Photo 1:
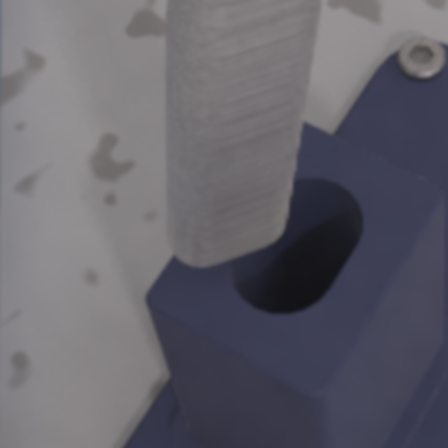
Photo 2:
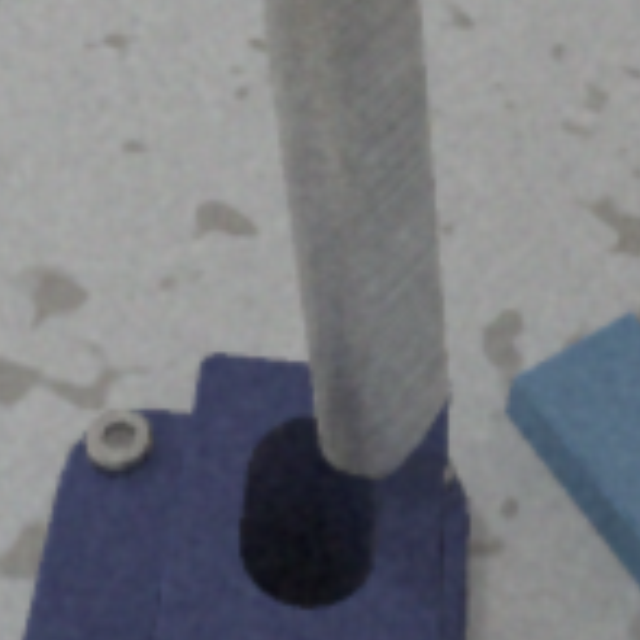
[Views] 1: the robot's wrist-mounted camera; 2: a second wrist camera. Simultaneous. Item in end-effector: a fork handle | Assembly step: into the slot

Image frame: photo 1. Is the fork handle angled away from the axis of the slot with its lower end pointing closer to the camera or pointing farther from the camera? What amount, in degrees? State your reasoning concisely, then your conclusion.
Lower end at (225, 239)
30 mm back along its center line: (236, 110)
If it were straight, that would be at (189, 76)
The difference has a component of 38.9 px closer to the camera
At about 9.47 px/mm, that's 38.9 / 9.47 = 4.1 mm
Its upper end leans asin(4.1 / 30) = 8° that way, so its lower end points farther from the camera
Answer: farther, 8 degrees

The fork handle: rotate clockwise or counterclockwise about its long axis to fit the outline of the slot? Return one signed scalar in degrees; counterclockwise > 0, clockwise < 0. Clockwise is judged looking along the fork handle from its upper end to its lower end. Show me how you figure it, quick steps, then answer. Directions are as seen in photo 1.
Across its lower end, its midline runs from (192, 251) to (259, 227)
Matched to the slot, that would run from (206, 267) to (244, 211)
So it's rolled about 36° clockwise
Answer: 36

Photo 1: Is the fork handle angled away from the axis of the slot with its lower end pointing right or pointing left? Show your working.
Lower end at (225, 239)
30 mm back along its center line: (236, 110)
If it were straight, that would be at (189, 76)
The difference has a component of 40.1 px right
At about 11.44 px/mm, that's 40.1 / 11.44 = 3.5 mm
Its upper end leans asin(3.5 / 30) = 7° that way, so its lower end points left
Answer: left
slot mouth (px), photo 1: (296, 244)
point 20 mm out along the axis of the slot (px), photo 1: (281, 144)
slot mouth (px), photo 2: (312, 507)
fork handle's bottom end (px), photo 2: (388, 440)
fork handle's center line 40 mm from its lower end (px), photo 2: (351, 89)
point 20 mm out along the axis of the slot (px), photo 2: (335, 355)
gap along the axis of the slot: 3.3 mm
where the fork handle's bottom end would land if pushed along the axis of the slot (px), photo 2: (384, 464)
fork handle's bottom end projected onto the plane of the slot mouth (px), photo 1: (229, 254)
